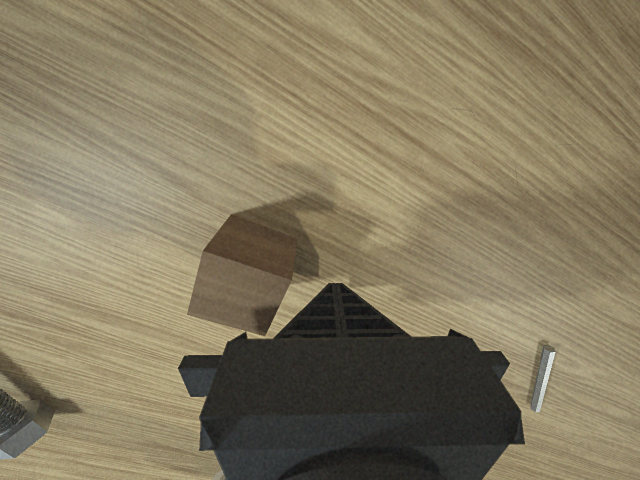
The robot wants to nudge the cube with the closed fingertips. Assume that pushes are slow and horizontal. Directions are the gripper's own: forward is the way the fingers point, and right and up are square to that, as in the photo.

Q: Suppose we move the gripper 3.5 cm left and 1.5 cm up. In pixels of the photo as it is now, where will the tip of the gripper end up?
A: (268, 271)

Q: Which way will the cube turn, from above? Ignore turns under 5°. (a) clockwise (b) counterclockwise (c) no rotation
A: c
